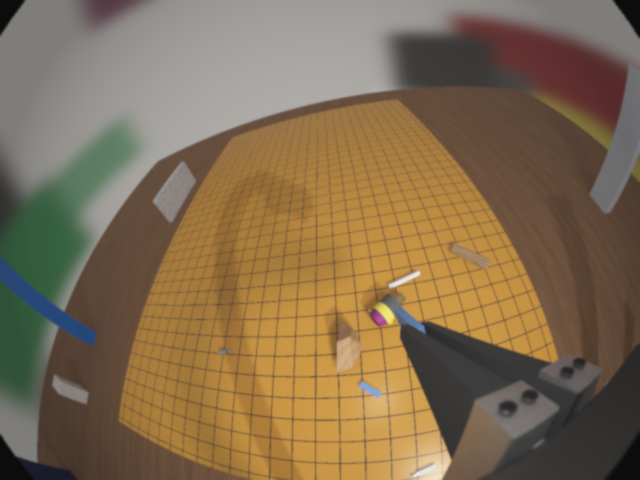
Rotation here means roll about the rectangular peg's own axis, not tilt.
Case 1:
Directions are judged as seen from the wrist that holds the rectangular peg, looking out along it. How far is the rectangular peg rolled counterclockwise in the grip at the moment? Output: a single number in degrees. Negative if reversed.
18.3

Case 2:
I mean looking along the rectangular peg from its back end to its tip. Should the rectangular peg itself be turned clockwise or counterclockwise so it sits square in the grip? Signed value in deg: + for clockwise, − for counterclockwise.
18.3
